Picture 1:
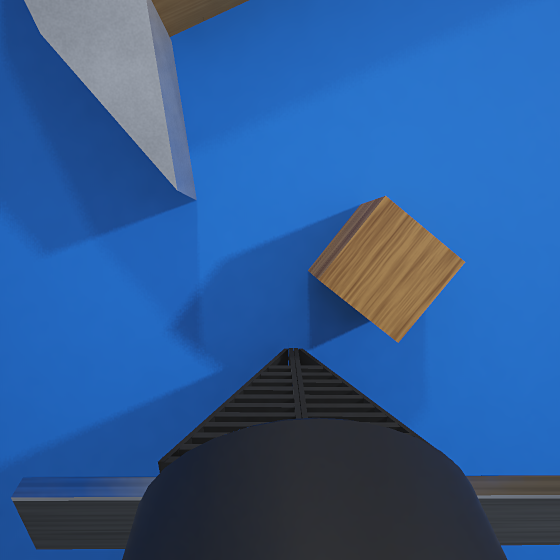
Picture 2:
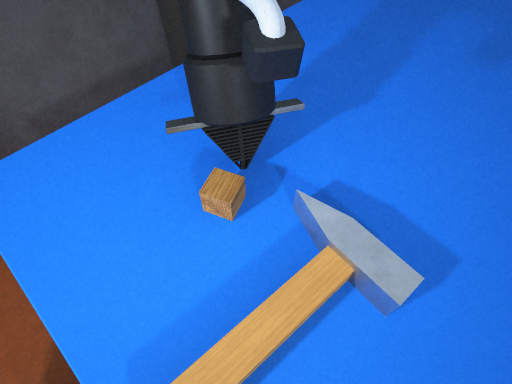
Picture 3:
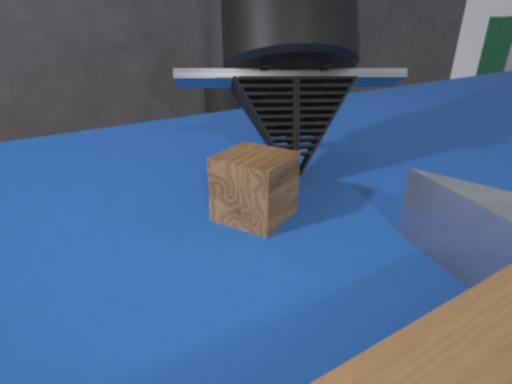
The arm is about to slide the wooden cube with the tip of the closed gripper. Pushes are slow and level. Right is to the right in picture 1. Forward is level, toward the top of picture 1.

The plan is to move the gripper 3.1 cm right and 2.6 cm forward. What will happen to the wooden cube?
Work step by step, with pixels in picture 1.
The push goes from [292, 360] to [375, 291].
In picture 1, it goes mostly right.
The center of mass is at [377, 266]. Projected to the push's height, it's at [370, 264].
The push's line passes below the center of mass.
Pushing right, below the center of mass, turns it counterclockwise.
Answer: It slides, and turns counterclockwise by about 35° (seen from above).

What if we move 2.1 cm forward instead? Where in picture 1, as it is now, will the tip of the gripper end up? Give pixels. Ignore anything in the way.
[293, 306]

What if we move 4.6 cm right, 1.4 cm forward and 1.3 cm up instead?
[429, 330]
